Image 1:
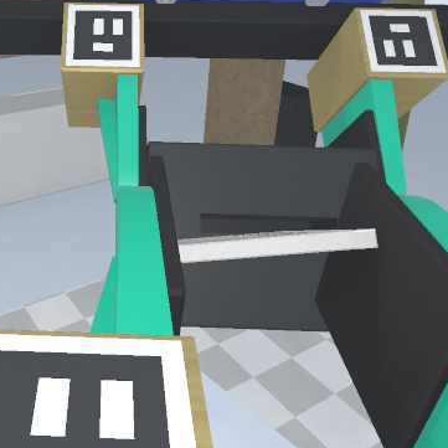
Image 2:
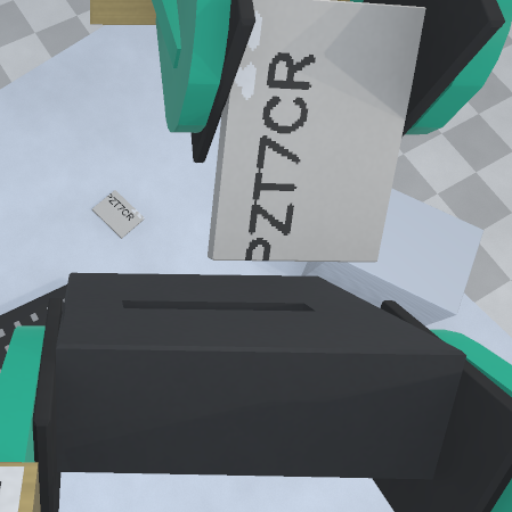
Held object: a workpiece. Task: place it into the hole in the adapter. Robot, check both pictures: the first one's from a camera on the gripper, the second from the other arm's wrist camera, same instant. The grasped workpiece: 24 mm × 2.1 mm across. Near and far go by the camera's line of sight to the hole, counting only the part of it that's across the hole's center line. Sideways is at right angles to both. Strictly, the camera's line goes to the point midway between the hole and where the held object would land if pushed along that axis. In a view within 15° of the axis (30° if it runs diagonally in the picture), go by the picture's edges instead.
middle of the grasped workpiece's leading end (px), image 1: (216, 242)
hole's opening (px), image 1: (269, 225)
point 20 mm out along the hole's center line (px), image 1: (311, 218)
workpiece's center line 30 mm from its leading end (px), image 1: (266, 246)
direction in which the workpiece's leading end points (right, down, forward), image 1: [0.03, 0.12, 0.99]
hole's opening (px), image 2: (216, 305)
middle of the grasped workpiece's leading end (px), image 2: (292, 260)
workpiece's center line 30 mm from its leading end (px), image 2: (328, 21)
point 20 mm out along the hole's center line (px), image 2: (231, 152)
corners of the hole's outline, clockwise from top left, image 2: (121, 300), (304, 303), (316, 311), (123, 308)
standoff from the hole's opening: 5.7 mm
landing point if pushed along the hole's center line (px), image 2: (286, 299)
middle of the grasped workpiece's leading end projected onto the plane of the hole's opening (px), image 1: (209, 243)
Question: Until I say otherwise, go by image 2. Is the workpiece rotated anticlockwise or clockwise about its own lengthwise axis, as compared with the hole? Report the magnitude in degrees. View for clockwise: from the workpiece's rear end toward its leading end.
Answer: anticlockwise, 6.6 degrees
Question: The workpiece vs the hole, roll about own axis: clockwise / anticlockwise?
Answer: anticlockwise
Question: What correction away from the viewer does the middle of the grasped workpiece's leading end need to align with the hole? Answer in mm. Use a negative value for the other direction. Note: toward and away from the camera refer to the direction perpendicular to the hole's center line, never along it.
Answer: -7.2
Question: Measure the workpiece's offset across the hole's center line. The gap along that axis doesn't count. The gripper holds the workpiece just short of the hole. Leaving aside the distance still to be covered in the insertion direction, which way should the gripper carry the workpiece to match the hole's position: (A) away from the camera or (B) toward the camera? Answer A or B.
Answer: B
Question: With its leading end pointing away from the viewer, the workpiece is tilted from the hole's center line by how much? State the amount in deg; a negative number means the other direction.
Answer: -2.3
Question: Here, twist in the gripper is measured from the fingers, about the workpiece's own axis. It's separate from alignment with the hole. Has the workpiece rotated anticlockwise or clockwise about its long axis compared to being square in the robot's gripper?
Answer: anticlockwise
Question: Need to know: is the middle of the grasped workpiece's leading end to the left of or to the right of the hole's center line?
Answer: right
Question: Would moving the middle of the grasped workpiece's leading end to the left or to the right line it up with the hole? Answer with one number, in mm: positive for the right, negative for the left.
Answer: -9.2
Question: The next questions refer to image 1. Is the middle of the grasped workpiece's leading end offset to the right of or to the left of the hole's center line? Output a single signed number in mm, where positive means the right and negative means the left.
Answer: -11.2
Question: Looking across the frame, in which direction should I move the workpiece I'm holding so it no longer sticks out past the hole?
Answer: To the right.
